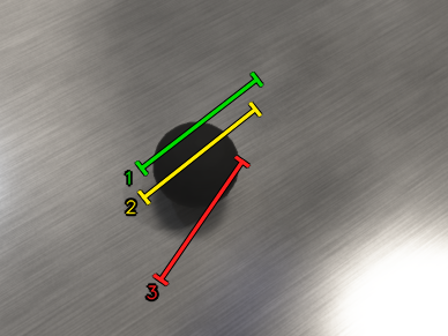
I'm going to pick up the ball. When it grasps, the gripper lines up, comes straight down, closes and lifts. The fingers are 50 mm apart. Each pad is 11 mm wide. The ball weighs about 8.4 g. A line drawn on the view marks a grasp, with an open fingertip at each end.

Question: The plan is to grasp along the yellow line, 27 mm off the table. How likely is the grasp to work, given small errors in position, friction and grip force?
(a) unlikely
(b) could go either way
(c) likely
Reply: a
